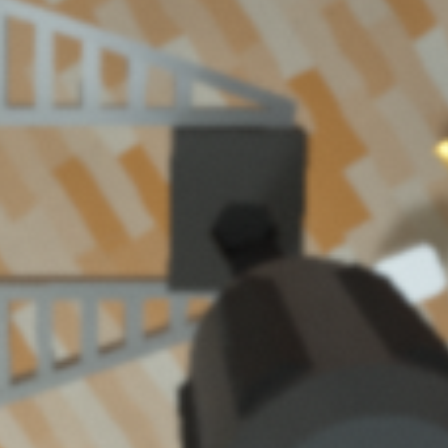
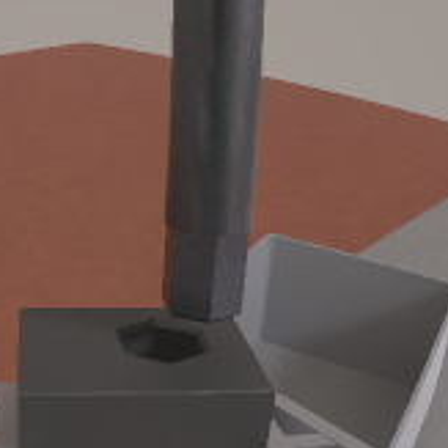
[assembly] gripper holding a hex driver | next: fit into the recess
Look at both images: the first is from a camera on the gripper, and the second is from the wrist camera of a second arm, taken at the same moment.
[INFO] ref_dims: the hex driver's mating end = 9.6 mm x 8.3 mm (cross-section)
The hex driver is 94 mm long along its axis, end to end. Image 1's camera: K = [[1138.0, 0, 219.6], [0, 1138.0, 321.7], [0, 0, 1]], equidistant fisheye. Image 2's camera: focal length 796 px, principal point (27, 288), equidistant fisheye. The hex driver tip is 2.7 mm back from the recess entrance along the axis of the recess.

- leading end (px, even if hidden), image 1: (259, 265)
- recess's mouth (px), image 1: (245, 232)
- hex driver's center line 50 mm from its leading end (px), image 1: (301, 363)
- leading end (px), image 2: (200, 310)
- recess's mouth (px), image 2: (161, 340)
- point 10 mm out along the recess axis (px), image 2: (167, 254)
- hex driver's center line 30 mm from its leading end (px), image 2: (217, 40)
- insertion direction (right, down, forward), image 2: [0.00, 0.93, 0.37]
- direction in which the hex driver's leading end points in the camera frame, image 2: [-0.01, 0.94, 0.33]
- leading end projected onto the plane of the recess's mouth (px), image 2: (198, 331)
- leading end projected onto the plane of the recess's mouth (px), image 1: (258, 262)

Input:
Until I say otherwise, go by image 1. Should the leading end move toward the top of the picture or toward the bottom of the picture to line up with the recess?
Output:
up

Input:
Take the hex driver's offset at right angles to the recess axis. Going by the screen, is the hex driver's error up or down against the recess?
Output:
The error is down on the screen.

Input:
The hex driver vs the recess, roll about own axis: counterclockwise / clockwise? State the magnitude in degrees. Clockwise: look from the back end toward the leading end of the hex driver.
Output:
0°

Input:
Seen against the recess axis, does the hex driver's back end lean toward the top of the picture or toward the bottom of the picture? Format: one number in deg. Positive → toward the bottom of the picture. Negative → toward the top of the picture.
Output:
1

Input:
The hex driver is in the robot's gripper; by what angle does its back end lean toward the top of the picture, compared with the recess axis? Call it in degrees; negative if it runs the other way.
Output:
-1

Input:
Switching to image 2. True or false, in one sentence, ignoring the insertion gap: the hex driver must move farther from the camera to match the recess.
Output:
False, it must not move farther from the camera.

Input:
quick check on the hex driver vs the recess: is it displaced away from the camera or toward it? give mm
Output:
away from the camera, 3.2 mm
